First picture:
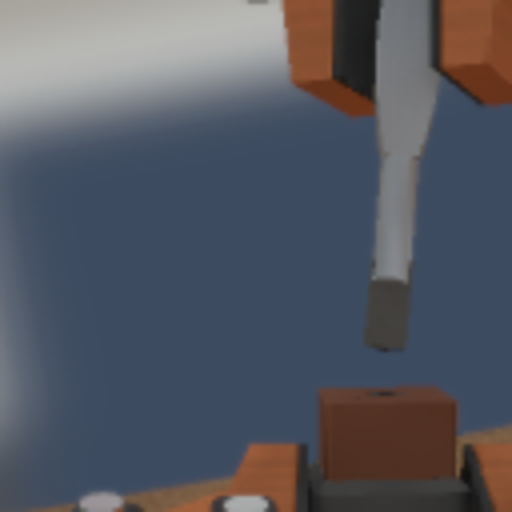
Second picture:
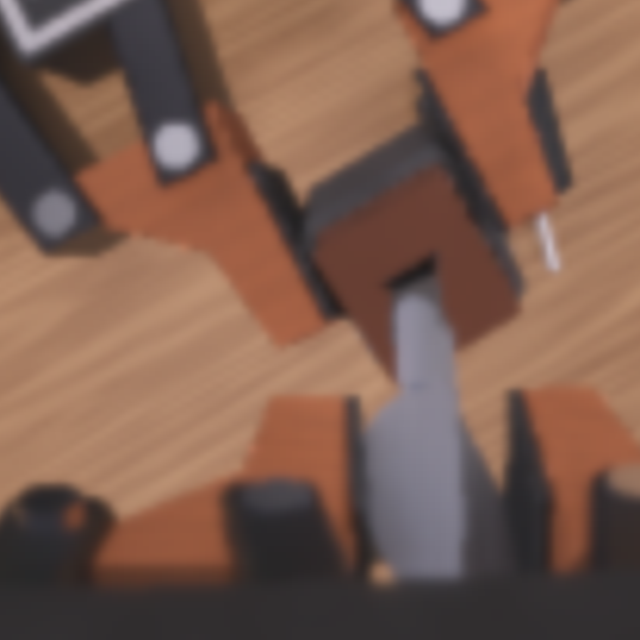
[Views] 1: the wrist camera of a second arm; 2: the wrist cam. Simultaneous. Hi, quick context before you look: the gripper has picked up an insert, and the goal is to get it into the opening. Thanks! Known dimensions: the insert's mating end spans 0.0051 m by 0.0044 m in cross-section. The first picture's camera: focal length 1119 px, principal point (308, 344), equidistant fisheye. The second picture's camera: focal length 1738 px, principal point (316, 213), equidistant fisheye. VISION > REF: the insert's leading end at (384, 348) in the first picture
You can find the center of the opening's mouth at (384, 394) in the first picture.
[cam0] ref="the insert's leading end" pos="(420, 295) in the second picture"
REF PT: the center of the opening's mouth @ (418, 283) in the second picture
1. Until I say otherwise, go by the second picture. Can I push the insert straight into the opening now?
Not yet. Tilt the insert's rear end 13 degrees up in the image, pivoting on its tip. Roll it 6 degrees counterclockwise, as seen from its rear end. Then guide it straight in.
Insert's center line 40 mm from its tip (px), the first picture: (410, 40)
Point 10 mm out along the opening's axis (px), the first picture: (383, 312)
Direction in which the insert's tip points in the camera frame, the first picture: [-0.10, 0.99, -0.12]
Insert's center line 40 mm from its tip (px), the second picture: (442, 526)
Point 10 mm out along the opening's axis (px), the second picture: (423, 307)
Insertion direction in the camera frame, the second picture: [0.01, -0.19, 0.98]
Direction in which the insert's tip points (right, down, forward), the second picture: [0.01, -0.40, 0.92]
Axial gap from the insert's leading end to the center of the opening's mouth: 0.006 m
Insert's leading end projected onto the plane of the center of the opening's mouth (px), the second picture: (417, 282)
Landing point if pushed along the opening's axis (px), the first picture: (384, 394)
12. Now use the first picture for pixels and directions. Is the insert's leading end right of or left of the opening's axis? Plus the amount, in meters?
0.000 m
